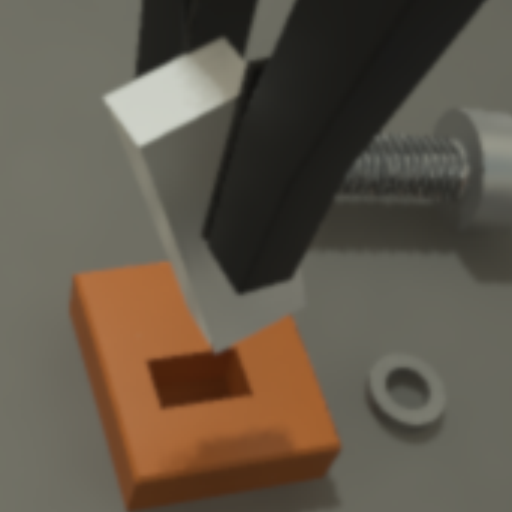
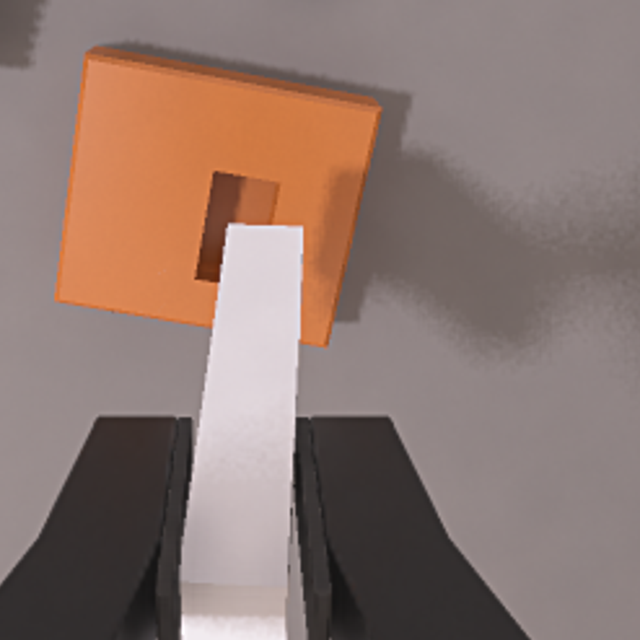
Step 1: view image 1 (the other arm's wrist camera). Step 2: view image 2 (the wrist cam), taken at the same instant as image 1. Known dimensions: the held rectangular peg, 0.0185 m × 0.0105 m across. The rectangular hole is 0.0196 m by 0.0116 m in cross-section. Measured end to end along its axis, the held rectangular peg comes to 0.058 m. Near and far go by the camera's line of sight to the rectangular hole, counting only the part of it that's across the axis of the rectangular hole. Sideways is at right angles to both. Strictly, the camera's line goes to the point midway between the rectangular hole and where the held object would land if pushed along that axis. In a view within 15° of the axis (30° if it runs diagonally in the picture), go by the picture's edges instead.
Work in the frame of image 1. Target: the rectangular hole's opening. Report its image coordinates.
(199, 377)
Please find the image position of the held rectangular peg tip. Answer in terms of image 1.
(247, 307)
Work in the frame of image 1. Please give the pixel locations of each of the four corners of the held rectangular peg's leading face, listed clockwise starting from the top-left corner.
(188, 309), (277, 262), (307, 305), (215, 354)
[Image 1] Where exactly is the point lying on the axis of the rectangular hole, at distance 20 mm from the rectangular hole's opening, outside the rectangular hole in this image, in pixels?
(219, 321)
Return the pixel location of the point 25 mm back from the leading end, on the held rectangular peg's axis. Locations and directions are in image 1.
(224, 228)
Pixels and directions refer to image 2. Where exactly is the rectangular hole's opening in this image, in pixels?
(237, 231)
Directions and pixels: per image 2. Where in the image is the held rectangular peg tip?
(265, 277)
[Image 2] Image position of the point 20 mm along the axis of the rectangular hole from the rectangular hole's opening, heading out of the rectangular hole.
(236, 265)
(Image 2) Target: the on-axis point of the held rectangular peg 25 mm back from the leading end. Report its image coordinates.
(254, 401)
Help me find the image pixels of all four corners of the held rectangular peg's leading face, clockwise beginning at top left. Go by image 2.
(227, 224), (303, 226), (300, 327), (230, 324)
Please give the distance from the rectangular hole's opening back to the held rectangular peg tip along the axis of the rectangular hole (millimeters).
29.8 mm
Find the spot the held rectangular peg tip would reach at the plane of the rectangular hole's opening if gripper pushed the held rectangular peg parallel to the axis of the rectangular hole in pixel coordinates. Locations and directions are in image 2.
(262, 224)
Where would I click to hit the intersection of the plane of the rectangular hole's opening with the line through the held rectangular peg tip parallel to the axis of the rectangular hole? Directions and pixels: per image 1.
(214, 393)
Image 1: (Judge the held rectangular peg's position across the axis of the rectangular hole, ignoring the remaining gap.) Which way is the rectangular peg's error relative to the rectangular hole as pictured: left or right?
Right
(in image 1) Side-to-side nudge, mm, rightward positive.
-3.9 mm
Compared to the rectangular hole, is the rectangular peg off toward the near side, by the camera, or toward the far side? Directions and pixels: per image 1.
Toward the near side, 2.2 mm.
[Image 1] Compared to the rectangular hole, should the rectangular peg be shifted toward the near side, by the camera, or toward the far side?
Toward the far side, 2.2 mm.
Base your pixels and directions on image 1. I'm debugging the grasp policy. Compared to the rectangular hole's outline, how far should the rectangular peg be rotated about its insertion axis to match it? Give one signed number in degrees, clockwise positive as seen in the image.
10°
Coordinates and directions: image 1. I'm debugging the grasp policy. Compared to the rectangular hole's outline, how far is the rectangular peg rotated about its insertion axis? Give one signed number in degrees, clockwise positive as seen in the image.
-10°
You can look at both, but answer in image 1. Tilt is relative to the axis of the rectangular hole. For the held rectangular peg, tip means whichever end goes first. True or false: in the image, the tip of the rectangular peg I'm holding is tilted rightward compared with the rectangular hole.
True
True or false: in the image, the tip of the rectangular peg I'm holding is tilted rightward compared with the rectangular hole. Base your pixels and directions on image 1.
True
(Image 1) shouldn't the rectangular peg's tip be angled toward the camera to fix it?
yes
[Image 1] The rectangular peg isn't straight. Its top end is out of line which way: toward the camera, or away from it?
toward
